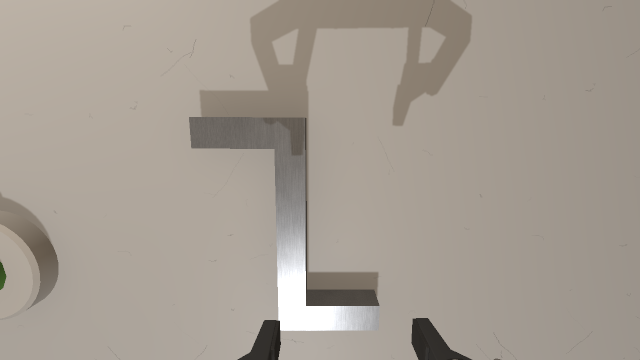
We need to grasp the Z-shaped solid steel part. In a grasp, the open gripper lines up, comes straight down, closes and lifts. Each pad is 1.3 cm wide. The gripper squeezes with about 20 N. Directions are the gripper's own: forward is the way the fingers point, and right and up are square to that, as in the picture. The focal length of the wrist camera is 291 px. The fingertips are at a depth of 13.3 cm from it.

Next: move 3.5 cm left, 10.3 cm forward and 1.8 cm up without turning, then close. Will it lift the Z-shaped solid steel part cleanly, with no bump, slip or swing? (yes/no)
yes

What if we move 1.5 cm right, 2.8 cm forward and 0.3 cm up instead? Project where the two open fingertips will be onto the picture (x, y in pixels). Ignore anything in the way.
(314, 291) and (423, 289)

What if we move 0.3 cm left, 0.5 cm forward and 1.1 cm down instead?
(276, 345) and (401, 343)

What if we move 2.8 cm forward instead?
(286, 296) and (395, 295)

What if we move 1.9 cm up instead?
(278, 294) and (413, 292)
